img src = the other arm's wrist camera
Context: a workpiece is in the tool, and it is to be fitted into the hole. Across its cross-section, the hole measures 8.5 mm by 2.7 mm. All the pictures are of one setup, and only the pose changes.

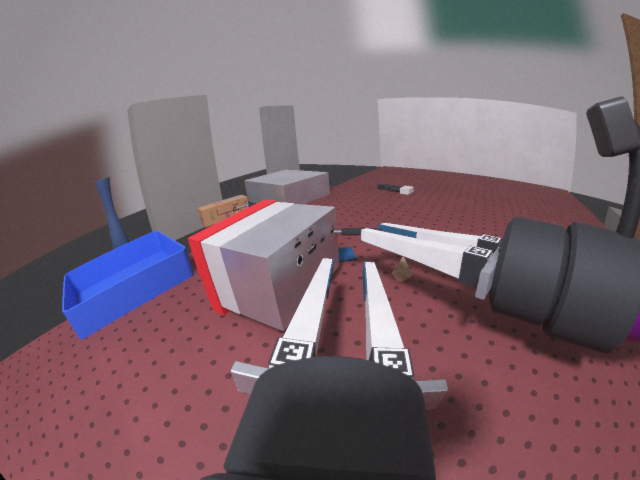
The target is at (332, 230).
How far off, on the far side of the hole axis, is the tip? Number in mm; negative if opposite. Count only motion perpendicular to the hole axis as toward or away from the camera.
-3
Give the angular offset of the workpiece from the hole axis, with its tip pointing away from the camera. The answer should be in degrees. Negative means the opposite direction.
-28
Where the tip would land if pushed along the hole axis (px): (331, 231)

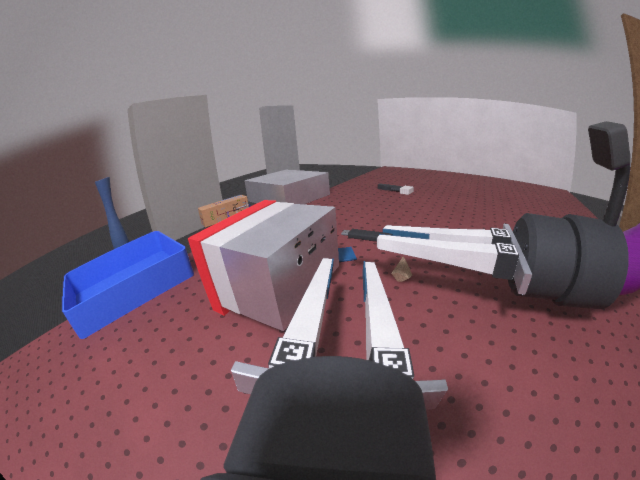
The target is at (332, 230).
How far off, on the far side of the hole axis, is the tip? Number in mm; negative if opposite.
0
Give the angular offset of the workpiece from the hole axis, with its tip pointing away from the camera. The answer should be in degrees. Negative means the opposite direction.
0
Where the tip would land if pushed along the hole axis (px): (332, 230)

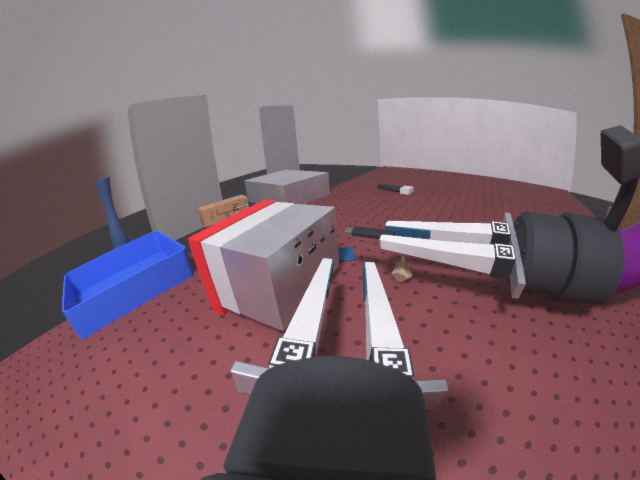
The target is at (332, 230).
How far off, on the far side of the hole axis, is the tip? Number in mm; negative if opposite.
7
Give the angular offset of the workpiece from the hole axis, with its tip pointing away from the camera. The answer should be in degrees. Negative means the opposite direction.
0
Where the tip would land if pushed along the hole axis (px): (335, 228)

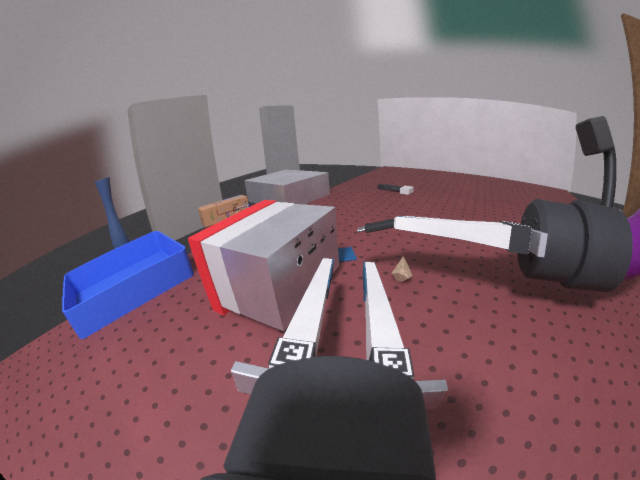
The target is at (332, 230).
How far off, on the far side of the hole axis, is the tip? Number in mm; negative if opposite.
1
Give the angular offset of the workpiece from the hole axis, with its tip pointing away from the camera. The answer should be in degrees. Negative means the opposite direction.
-11
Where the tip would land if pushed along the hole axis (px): (333, 227)

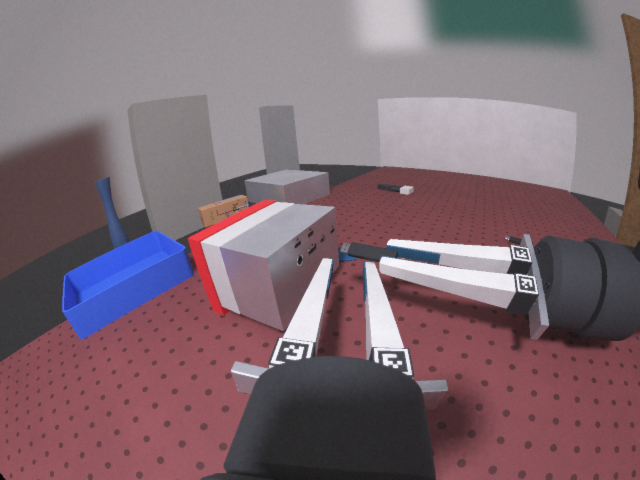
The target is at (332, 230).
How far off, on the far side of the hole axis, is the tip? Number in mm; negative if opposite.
-24
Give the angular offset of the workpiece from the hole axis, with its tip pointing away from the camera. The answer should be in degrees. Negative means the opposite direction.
5
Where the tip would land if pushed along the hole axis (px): (318, 243)

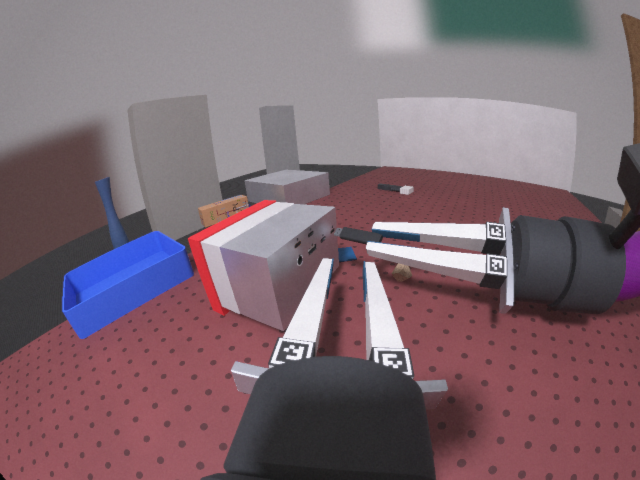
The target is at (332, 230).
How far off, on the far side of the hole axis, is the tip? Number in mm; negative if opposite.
0
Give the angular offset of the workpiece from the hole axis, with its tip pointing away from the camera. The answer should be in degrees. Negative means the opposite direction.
8
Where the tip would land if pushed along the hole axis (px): (332, 231)

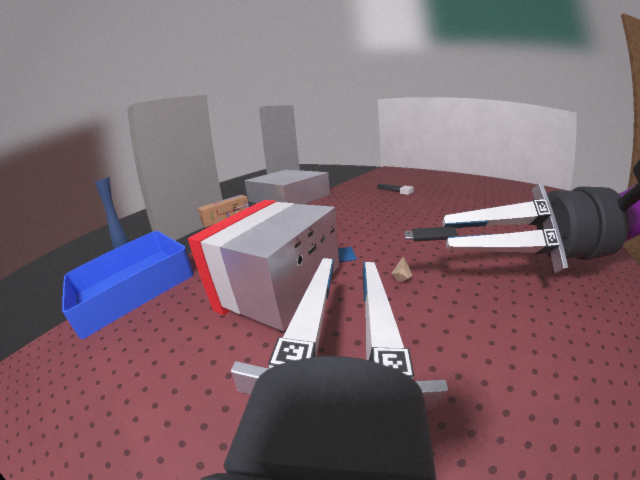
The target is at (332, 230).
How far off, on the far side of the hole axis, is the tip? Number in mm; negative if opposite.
-2
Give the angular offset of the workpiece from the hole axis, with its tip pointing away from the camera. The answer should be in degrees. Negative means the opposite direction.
-15
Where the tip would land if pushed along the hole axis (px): (332, 226)

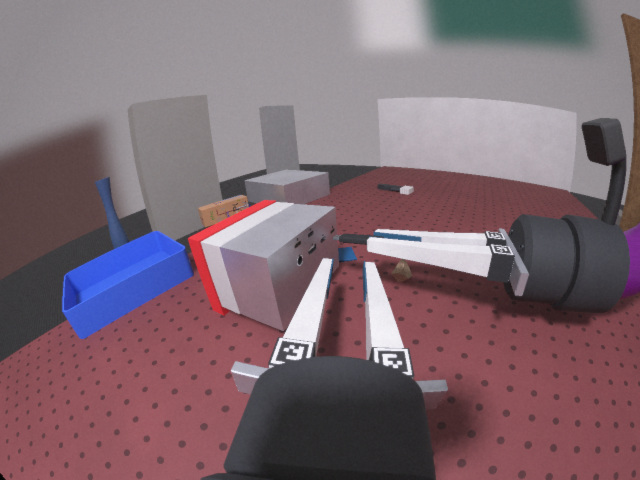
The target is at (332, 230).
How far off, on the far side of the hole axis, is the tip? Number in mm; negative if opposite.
-4
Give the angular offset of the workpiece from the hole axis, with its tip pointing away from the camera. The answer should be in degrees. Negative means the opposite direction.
6
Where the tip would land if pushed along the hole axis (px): (330, 236)
